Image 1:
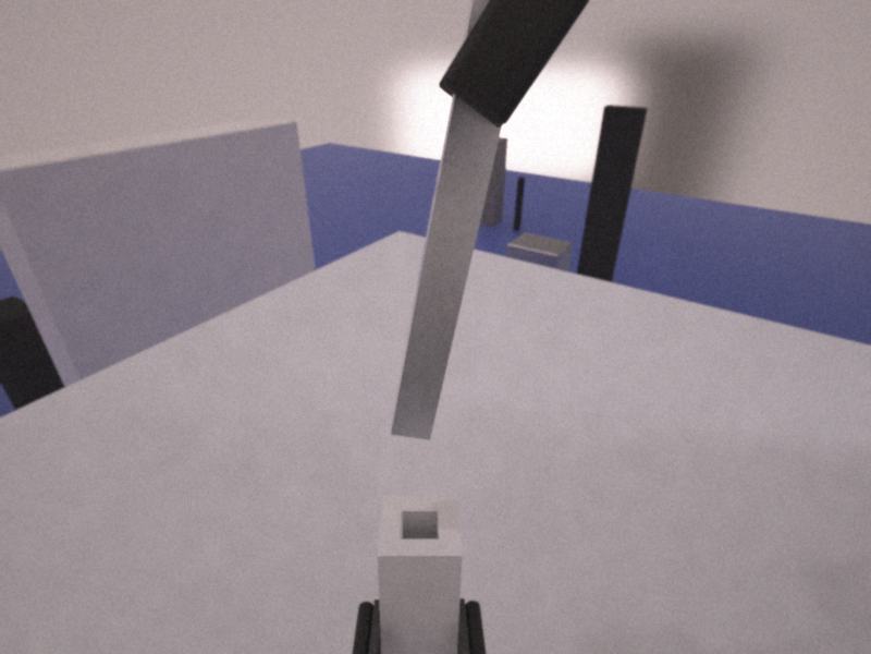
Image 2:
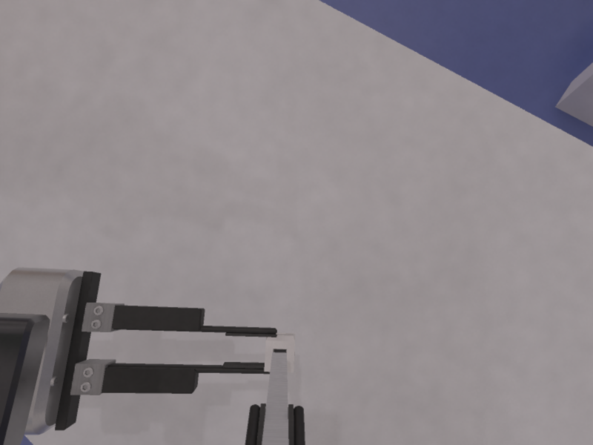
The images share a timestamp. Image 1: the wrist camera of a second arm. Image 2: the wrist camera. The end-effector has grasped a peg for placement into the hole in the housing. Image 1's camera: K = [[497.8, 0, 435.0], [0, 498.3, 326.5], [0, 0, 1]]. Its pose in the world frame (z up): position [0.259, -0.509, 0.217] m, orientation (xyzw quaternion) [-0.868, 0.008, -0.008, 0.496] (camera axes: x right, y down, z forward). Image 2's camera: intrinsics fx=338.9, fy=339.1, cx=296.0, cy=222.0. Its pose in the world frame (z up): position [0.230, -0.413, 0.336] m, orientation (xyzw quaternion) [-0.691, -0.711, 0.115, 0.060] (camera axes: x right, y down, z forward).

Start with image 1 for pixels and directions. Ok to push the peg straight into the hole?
No. Tilt the peg's rear end 10° to the left, pivoting on its tip. Move the peg 1.9 mm to the right. Then push it straight in.
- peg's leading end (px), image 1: (410, 425)
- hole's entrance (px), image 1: (420, 523)
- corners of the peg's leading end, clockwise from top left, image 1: (392, 412), (429, 417), (429, 440), (390, 434)
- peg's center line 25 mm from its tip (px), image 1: (435, 309)
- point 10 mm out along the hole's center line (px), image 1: (420, 487)
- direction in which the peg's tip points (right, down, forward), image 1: [-0.19, 0.90, 0.39]
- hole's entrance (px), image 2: (279, 356)
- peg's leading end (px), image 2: (279, 360)
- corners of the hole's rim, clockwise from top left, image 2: (273, 349), (286, 349), (286, 363), (272, 363)
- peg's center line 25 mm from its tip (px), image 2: (278, 379)
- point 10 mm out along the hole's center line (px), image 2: (279, 359)
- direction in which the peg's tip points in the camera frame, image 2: [-0.03, 0.06, 1.00]
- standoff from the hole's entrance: 25.6 mm
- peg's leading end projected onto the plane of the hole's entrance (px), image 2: (279, 352)
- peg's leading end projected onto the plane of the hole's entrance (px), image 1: (411, 523)
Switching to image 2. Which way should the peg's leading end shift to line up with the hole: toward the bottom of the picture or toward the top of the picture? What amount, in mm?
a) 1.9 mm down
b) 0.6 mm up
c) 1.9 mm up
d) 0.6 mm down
a
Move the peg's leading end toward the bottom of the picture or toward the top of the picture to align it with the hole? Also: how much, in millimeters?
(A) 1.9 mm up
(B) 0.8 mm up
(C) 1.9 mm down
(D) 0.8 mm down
C
